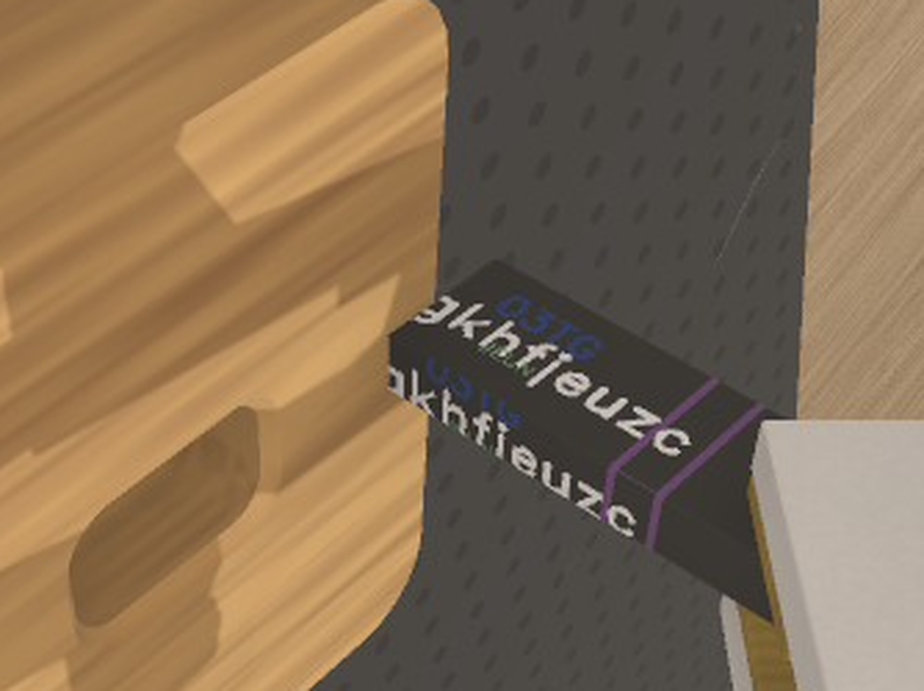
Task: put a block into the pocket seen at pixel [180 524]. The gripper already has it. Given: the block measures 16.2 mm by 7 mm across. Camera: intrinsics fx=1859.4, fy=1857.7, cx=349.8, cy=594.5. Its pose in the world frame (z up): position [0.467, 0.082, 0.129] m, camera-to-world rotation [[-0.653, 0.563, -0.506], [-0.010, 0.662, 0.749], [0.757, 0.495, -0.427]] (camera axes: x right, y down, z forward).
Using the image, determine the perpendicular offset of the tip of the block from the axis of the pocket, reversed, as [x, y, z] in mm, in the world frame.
[35.1, 1.3, 0.0]

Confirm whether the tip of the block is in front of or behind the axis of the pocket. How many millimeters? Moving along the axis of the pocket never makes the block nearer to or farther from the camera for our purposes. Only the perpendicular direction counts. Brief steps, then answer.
Leading end at (437, 319), pocket at (180, 524)
Gap along the axis ≈ 0.3 mm
Pushed straight in, it lands at (434, 317)
Its miss has a component of 110.6 px away from the viewer
Scale that way ≈ 5.29 px/mm
Offset = 110.6 / 5.29 = 20.9 mm
Final answer: behind, 20.9 mm

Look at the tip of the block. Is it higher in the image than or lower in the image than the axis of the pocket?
higher

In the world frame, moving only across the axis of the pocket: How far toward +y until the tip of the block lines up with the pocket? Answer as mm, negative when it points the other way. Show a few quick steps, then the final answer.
Move toward the bottom of the picture ≈ 28.3 mm, along [0.78, 0.62, 0.00]
Move away from the viewer ≈ -20.9 mm, along [-0.62, 0.78, 0.00]
y: 28.3 × 0.62 + -20.9 × 0.78 = 1.2 mm
Final answer: +1.2

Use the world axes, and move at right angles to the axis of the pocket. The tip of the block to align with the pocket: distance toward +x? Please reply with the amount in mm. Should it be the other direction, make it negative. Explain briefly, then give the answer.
Move toward the bottom of the picture ≈ 28.3 mm, along [0.78, 0.62, 0.00]
Move away from the viewer ≈ -20.9 mm, along [-0.62, 0.78, 0.00]
x: 28.3 × 0.78 + -20.9 × -0.62 = 35.0 mm
Final answer: +35.0
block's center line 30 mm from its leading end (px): (692, 468)
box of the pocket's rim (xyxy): [75, 396, 272, 653]
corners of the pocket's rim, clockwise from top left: (75, 542), (269, 396), (272, 509), (91, 653)
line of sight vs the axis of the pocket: 59 deg
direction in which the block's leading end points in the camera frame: [-0.74, -0.51, 0.44]
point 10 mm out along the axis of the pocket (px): (265, 580)
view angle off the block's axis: 62 deg
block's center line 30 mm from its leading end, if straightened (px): (697, 463)
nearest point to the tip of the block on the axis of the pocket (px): (183, 526)
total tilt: 1 deg
